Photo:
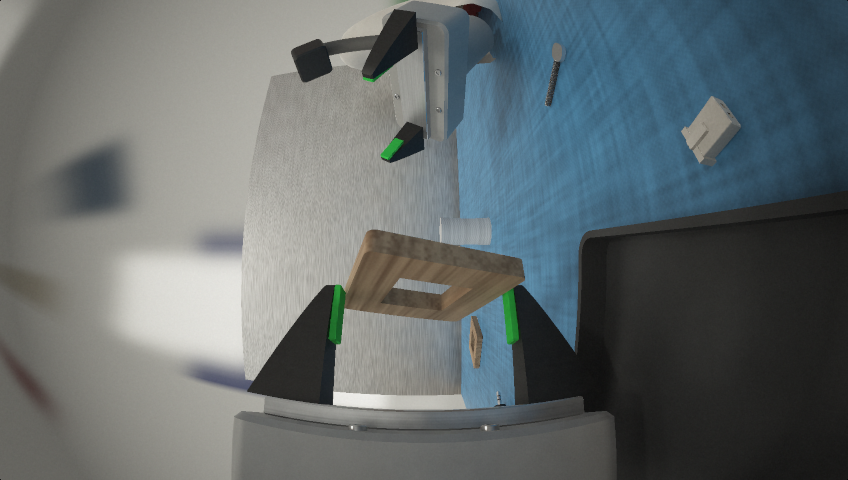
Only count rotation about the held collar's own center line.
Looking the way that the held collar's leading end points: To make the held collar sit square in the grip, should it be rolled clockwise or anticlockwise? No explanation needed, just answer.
anticlockwise
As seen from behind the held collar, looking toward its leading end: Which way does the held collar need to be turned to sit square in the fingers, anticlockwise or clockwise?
anticlockwise
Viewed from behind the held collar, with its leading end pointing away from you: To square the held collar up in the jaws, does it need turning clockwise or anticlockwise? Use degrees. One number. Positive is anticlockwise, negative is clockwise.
+21
